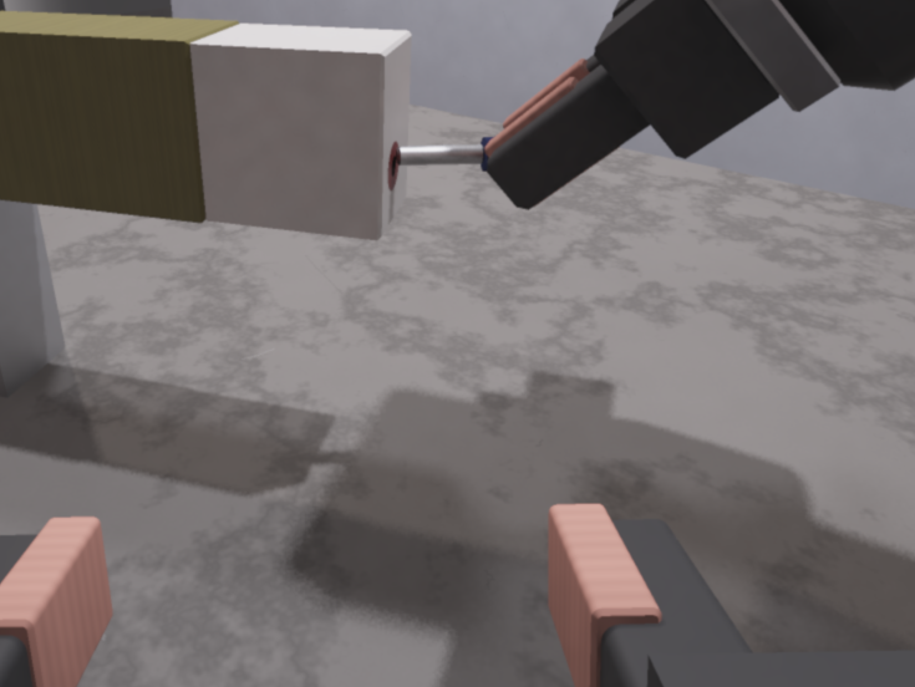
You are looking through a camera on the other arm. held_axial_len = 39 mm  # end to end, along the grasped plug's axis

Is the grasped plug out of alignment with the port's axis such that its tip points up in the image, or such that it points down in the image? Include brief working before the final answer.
Tip at [396, 155]
10 mm back along its center line: [445, 155]
If it were straight, that would be at [445, 160]
The difference has a component of 5.2 px up in the image
At about 4.95 px/mm, that's 5.2 / 4.95 = 1.1 mm
Its back end leans asin(1.1 / 10) = 6° that way, so its tip points down in the image
Answer: Down
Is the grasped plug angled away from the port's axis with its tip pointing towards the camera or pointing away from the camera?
Towards
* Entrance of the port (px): [393, 166]
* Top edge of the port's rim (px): [394, 155]
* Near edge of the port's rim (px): [391, 166]
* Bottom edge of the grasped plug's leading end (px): [396, 162]
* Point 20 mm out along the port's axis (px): [491, 174]
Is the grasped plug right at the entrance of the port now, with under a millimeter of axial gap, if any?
Yes
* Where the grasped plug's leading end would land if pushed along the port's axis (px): [393, 155]
